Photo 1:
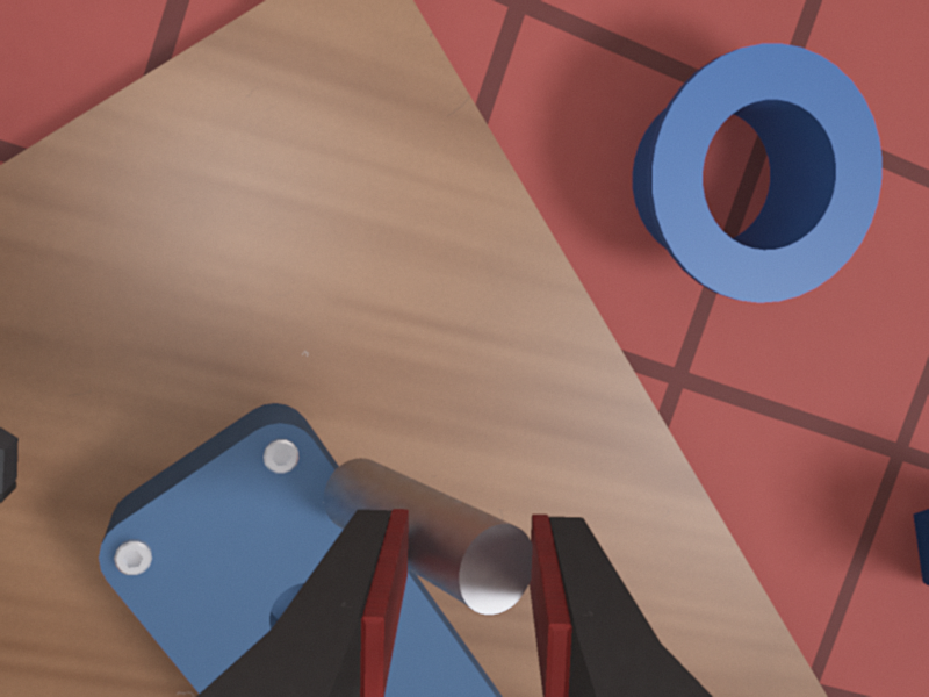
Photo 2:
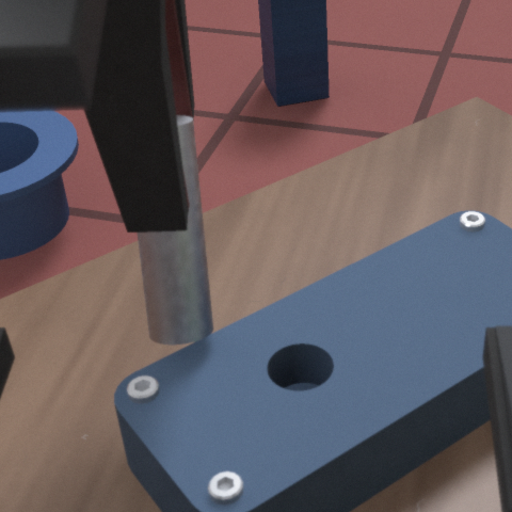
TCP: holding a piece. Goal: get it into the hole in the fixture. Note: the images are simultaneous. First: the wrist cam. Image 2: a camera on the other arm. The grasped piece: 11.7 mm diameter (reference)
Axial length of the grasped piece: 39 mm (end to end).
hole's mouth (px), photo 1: [306, 617]
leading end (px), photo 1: [357, 493]
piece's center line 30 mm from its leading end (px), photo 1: [458, 548]
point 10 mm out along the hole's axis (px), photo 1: [311, 644]
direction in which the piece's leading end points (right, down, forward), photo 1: [-0.55, -0.12, 0.83]
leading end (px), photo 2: [181, 331]
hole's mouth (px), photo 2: [300, 366]
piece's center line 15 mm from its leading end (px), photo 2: [173, 254]
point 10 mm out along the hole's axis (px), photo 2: [297, 325]
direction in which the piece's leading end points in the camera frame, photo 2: [0.05, 0.96, 0.28]
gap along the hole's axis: 3.0 mm
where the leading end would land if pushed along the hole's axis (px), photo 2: [183, 343]
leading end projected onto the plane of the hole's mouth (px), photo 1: [354, 488]
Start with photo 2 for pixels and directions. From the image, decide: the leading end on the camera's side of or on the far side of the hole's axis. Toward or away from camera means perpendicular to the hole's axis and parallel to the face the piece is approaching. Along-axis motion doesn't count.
far side
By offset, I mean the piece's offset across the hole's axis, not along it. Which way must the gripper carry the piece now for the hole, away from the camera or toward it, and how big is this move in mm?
Toward the camera, 9.8 mm.
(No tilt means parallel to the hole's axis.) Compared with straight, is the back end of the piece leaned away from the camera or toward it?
Away from the camera
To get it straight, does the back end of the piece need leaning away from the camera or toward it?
Toward the camera
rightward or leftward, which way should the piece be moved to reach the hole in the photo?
rightward
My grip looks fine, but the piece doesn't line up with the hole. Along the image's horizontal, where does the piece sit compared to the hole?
To the left of it.
